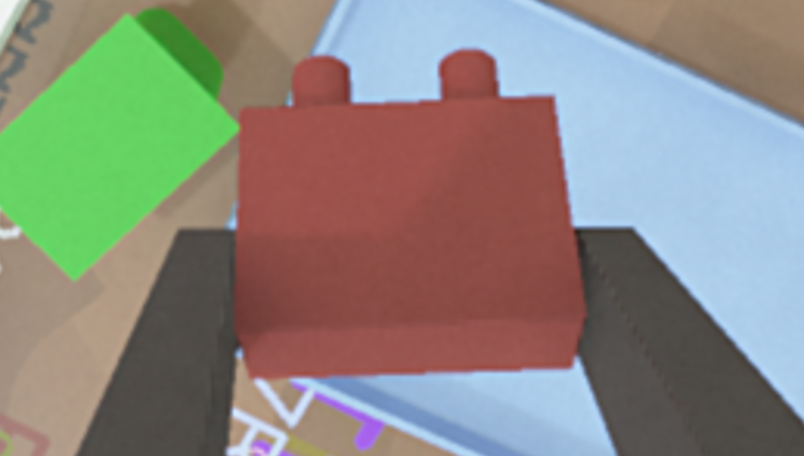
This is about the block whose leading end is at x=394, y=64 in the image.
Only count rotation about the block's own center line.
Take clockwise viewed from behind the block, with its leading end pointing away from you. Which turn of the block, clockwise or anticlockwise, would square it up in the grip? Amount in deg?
4° clockwise
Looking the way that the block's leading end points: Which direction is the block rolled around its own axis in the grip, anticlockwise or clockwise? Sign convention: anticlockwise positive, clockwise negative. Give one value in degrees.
4
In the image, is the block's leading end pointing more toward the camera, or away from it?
Away
